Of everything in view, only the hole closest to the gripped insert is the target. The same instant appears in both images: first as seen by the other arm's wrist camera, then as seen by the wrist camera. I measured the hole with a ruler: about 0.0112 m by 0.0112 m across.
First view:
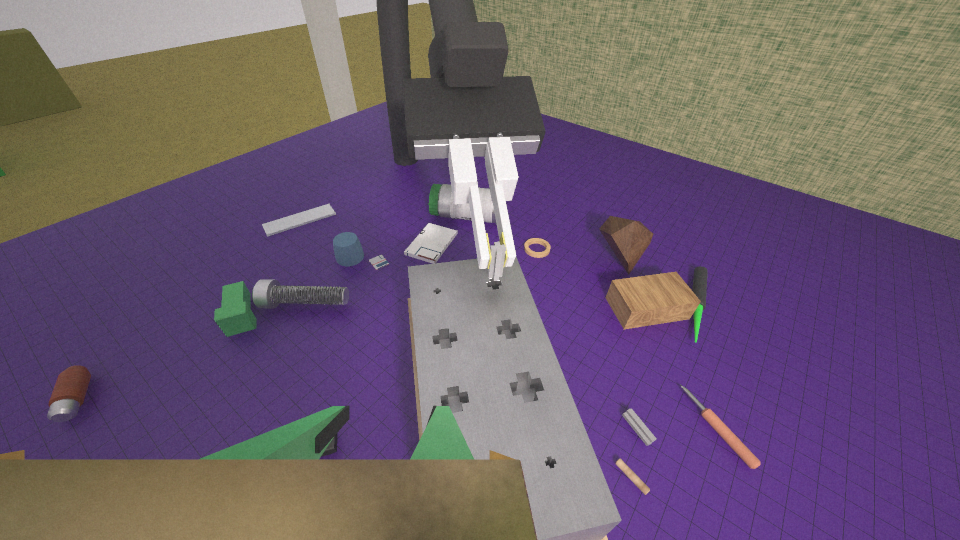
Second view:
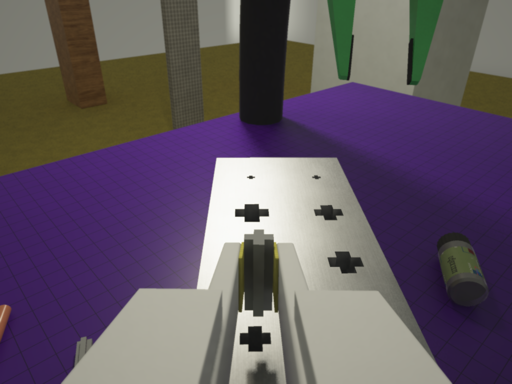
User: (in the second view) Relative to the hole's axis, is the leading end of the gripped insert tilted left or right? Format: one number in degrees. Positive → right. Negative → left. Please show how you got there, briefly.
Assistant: Leading end at (258, 307)
20 mm back along its center line: (258, 260)
If it were straight, that would be at (259, 263)
The difference has a component of 0.4 px left
At about 2.97 px/mm, that's 0.4 / 2.97 = 0.1 mm
Its back end leans asin(0.1 / 20) = 0° that way
Answer: 0
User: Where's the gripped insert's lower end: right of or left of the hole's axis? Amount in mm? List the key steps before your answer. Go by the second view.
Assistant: Leading end at (258, 307), hole at (255, 338)
Gap along the axis ≈ 12.2 mm
Pushed straight in, it lands at (257, 330)
Its miss has a component of 2.5 px right
Scale that way ≈ 2.7 px/mm
Offset = 2.5 / 2.7 = 0.9 mm
Answer: right, 0.9 mm
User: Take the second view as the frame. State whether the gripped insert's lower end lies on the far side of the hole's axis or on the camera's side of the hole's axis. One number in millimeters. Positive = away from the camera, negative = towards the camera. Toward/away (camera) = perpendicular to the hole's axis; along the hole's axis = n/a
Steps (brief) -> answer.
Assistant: The second view: leading end at (258, 307), hole at (255, 338)
The first view: leading end at (494, 275), hole at (494, 283)
Let g be the gap along the axis, d the offset away from the second view's camera, and s the offset to the right in the second view
s ≈ 0.9 mm
In the second view it looks 10.5 mm out along the axis: 0.64 g + 0.77 d = 10.5
In the first view it looks 5.9 mm out along the axis: 0.7 g - 0.7 d - 0.17 s = 5.9
Solving: g = 12.2 mm, d = 3.5 mm
Answer: 3.5
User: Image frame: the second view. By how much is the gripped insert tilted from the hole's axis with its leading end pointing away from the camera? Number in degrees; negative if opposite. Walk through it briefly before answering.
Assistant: If it were straight, the gripped insert would be seen about 44° from end-on
It's seen about 49° from end-on
Its back end leans 49 - 44 = 5° away from the camera, so its leading end points towards the camera
Answer: -5
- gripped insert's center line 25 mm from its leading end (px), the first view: (497, 251)
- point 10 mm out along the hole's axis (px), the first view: (495, 274)
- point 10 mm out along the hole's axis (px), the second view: (255, 319)
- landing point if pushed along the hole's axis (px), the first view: (494, 287)
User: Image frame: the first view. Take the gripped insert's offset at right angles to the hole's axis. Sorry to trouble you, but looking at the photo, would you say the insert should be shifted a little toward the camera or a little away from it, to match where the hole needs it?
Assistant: away
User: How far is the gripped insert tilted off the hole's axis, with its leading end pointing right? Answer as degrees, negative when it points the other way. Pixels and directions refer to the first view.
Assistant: -2
